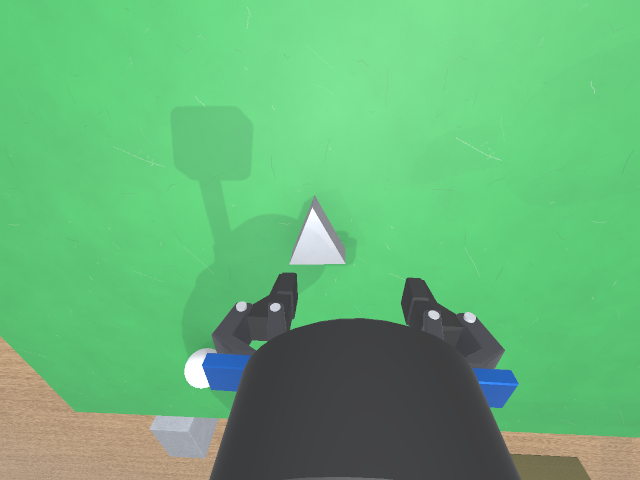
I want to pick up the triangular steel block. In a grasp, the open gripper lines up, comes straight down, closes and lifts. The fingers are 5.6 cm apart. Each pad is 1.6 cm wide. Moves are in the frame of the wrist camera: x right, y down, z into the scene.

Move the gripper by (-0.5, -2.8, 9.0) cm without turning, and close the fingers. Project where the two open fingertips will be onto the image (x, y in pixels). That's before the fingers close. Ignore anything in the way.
(300, 236) and (366, 238)

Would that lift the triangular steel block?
No

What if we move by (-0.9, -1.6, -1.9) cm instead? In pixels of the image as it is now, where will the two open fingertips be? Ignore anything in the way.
(275, 258) and (395, 263)

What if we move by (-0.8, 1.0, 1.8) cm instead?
(286, 296) and (380, 301)

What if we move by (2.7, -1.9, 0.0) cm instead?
(347, 251) and (453, 255)

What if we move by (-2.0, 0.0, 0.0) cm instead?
(260, 286) and (365, 290)

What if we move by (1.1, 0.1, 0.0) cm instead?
(317, 288) and (423, 293)

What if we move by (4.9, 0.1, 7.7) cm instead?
(364, 271) and (434, 274)

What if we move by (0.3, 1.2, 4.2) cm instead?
(306, 293) and (388, 296)

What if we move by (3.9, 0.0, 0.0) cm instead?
(370, 286) and (477, 290)
